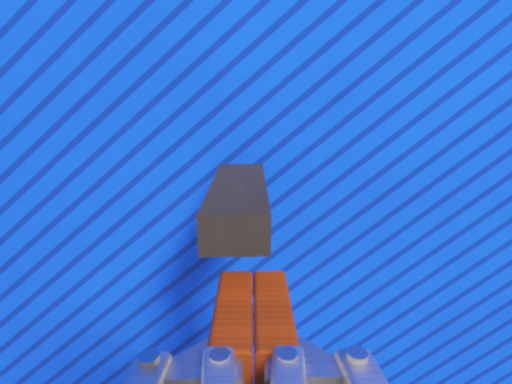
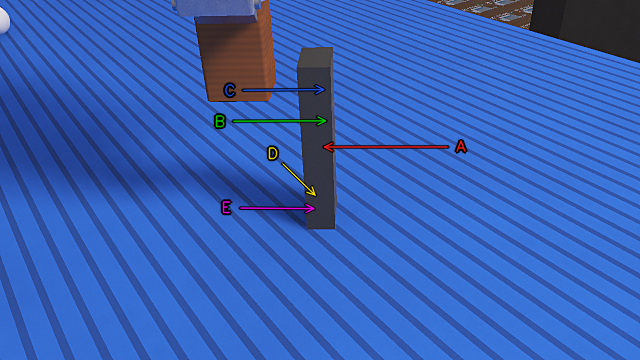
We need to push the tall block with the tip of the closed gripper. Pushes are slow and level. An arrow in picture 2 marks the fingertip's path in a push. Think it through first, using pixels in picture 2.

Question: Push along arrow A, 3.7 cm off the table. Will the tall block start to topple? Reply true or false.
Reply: Center of mass: [319, 143]
Path: [447, 146] to [324, 147]
The push is 3.7 cm up, and the edge of the base is 0.6 cm past the center of mass.
Tipping takes table friction over about 0.2, and most tables have more.
Answer: true
